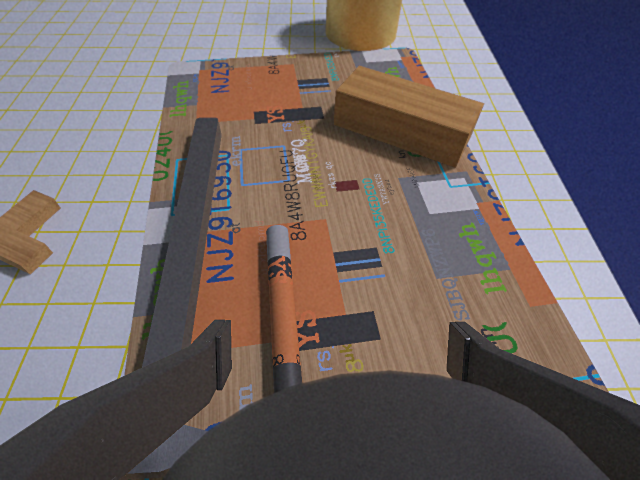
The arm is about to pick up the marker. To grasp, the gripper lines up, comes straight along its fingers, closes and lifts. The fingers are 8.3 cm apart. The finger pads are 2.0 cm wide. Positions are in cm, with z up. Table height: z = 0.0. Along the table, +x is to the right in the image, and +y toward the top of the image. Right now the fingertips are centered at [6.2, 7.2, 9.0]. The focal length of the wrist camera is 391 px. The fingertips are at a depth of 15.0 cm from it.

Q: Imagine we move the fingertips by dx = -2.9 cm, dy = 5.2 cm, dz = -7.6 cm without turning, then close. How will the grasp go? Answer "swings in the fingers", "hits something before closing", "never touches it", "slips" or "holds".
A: holds

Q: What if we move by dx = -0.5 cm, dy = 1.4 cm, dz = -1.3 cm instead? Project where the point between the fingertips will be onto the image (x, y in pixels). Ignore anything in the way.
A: [326, 324]

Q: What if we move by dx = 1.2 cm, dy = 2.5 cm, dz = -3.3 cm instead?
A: [358, 322]

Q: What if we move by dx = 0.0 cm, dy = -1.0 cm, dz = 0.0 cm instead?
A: [340, 371]

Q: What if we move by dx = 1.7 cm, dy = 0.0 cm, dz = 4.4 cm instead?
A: [406, 288]
